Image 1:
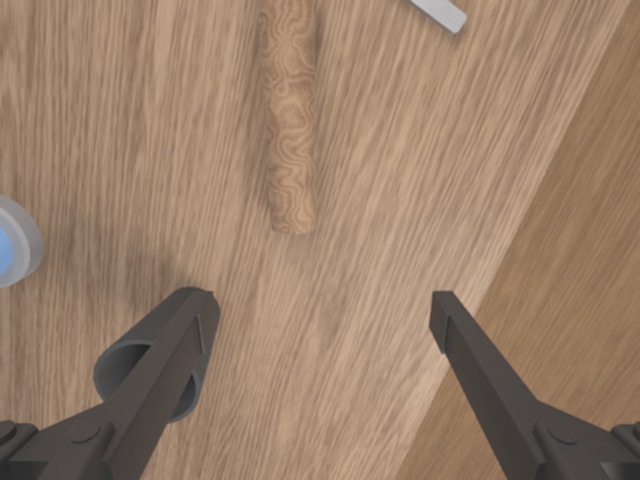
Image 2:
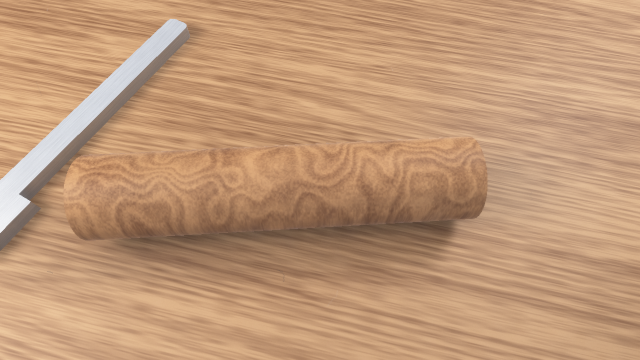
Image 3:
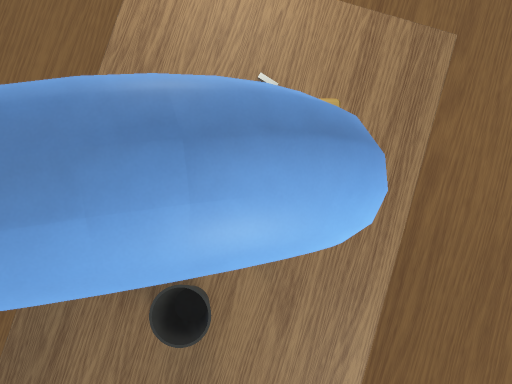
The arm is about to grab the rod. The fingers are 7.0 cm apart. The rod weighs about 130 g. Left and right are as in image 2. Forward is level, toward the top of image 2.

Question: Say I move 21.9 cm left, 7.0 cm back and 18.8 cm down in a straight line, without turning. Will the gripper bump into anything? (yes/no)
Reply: no
